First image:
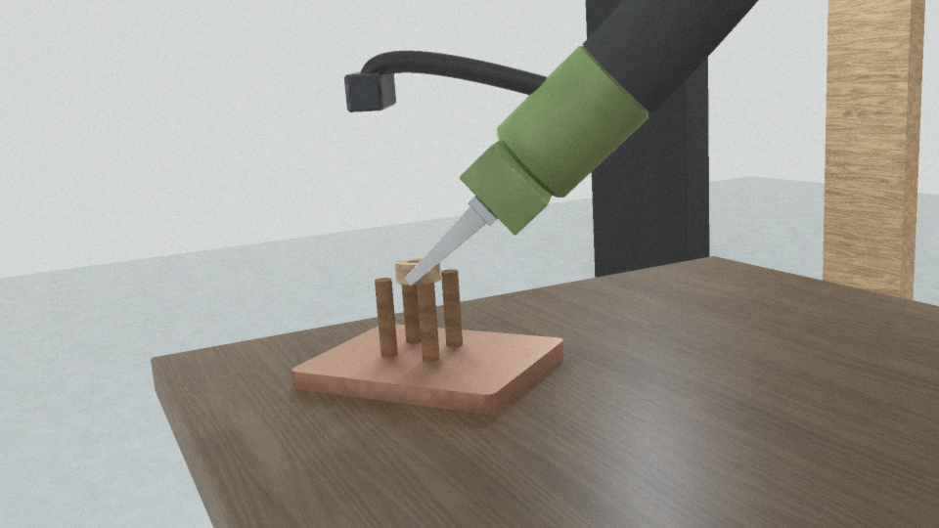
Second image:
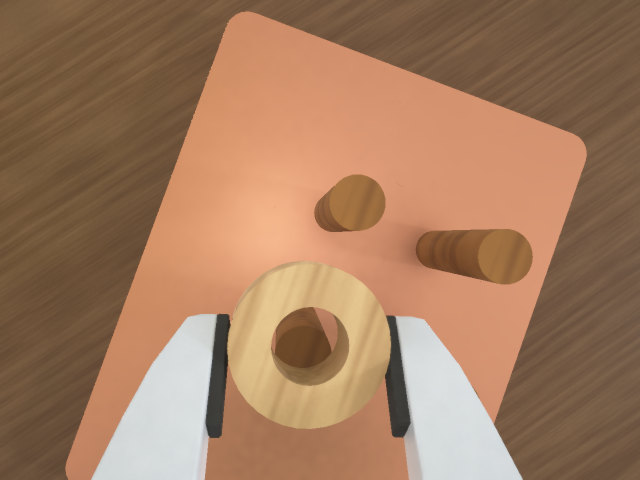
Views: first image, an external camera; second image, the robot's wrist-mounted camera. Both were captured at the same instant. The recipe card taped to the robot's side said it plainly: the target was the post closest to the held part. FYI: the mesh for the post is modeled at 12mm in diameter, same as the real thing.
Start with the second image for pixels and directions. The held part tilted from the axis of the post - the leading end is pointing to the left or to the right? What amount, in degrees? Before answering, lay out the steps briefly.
Leading end at [303, 333]
10 mm back along its center line: [308, 342]
If it were straight, that would be at [305, 342]
The difference has a component of 3.0 px to the right
At about 5.26 px/mm, that's 3.0 / 5.26 = 0.6 mm
Its tail end leans asin(0.6 / 10) = 3° that way, so its leading end points to the left
Answer: left, 3°
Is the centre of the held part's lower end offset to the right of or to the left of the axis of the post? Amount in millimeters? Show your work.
Leading end at [303, 333], post at [303, 354]
Gap along the axis ≈ 1.0 mm
Pushed straight on, it lands at [303, 332]
Its miss has a component of 0.1 px to the right
Scale that way ≈ 4.76 px/mm
Offset = 0.1 / 4.76 = 0.0 mm
Answer: 0.0 mm
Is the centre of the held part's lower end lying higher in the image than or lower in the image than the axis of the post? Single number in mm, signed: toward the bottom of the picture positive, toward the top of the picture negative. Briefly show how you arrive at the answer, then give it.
Leading end at [303, 333], post at [303, 354]
Gap along the axis ≈ 1.0 mm
Pushed straight on, it lands at [303, 332]
Its miss has a component of 21.9 px toward the top of the picture
Scale that way ≈ 4.77 px/mm
Offset = 21.9 / 4.77 = 4.6 mm
Answer: -4.6
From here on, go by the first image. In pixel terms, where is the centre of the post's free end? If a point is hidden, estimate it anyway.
[425, 282]
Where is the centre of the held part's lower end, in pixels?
[418, 280]
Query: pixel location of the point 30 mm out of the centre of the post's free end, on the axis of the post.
[422, 238]
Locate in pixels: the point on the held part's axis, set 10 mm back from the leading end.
[417, 266]
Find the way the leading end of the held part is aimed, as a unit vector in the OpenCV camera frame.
[0.05, 0.99, 0.15]
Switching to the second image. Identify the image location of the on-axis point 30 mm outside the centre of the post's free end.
[310, 396]
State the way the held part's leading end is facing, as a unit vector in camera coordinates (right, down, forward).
[-0.11, 0.00, 0.99]
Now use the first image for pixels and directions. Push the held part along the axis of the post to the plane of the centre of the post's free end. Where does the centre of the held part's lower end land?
[418, 282]
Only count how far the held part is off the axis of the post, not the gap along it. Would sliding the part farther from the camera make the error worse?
Yes
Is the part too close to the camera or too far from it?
Too far
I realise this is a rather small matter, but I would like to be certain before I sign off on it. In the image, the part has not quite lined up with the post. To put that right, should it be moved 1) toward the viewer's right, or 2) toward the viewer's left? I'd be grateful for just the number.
1
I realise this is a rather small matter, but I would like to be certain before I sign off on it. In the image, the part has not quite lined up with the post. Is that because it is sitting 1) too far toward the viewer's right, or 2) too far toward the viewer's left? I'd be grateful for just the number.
2
